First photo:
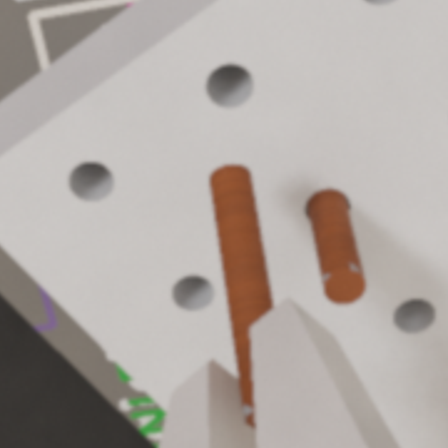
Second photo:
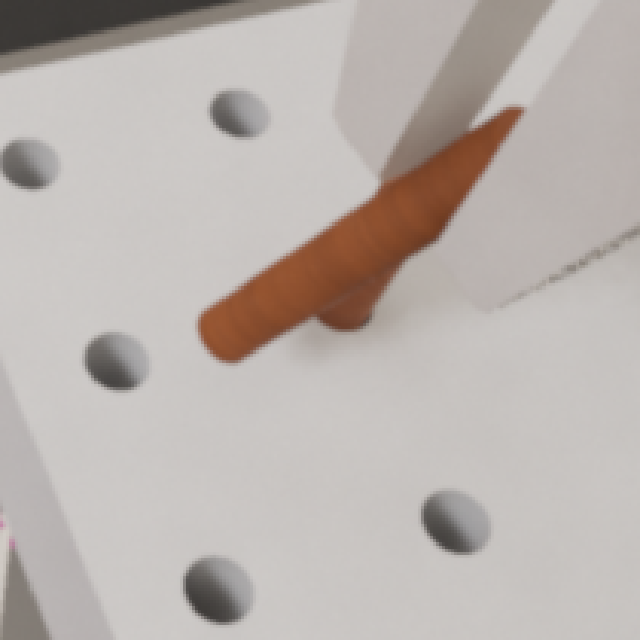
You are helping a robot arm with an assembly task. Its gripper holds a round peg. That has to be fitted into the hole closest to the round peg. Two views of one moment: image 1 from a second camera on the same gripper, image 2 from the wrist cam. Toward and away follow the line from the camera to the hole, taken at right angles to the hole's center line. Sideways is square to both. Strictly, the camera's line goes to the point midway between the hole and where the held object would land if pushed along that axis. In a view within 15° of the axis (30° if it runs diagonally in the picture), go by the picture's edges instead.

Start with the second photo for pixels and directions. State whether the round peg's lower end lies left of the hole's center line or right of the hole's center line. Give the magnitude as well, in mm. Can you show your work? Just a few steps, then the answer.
Leading end at x=223, y=334, hole at x=117, y=361
Gap along the axis ≈ 10.2 mm
Pushed straight in, it lands at x=192, y=390
Its miss has a component of 80.2 px right
Scale that way ≈ 11.82 px/mm
Offset = 80.2 / 11.82 = 6.8 mm
=> right, 6.8 mm
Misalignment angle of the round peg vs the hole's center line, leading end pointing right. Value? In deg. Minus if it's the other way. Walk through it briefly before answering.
Leading end at x=223, y=334
20 mm back along its center line: x=393, y=225
If it were straight, that would be at x=296, y=202
The difference has a component of 99.2 px right
At about 14.67 px/mm, that's 99.2 / 14.67 = 6.8 mm
Its back end leans asin(6.8 / 20) = 20° that way, so its leading end points left
=> -20
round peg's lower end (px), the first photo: x=230, y=177
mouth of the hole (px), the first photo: x=229, y=86
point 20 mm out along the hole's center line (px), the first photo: x=239, y=167
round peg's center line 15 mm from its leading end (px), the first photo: x=246, y=281
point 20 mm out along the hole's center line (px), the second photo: x=170, y=243
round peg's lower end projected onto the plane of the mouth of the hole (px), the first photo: x=225, y=136
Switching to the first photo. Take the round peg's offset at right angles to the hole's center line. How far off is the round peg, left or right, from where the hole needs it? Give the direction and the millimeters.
1.2 mm left
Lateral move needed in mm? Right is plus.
1.2 mm
